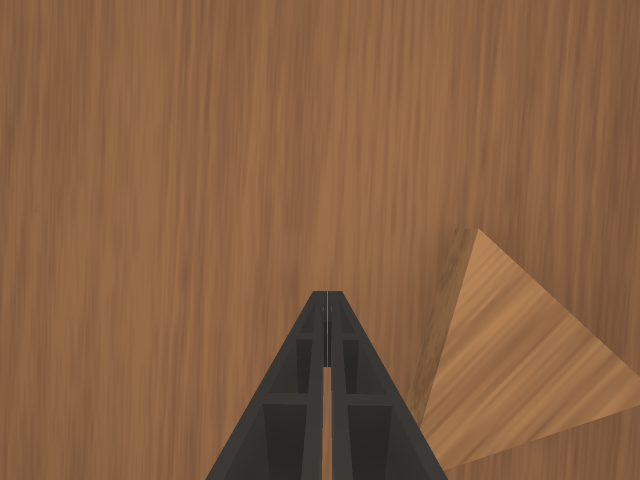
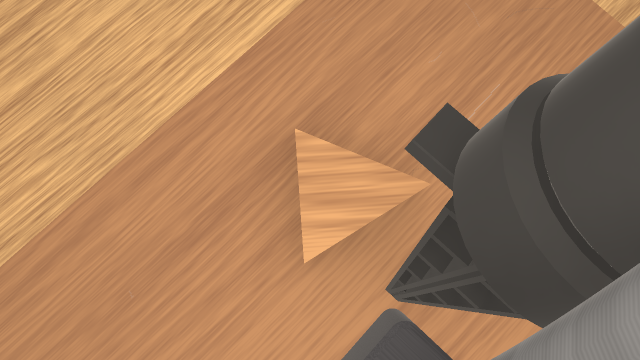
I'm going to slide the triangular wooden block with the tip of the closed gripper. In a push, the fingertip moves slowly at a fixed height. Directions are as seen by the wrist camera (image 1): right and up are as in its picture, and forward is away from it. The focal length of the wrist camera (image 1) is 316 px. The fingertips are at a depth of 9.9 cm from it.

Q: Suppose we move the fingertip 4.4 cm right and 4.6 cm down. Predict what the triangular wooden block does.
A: It slides, and turns counterclockwise by about 35° (seen from above).

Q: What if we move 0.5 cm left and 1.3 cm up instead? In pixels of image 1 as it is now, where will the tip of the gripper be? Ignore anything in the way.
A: [312, 270]

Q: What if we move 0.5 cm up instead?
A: [327, 297]
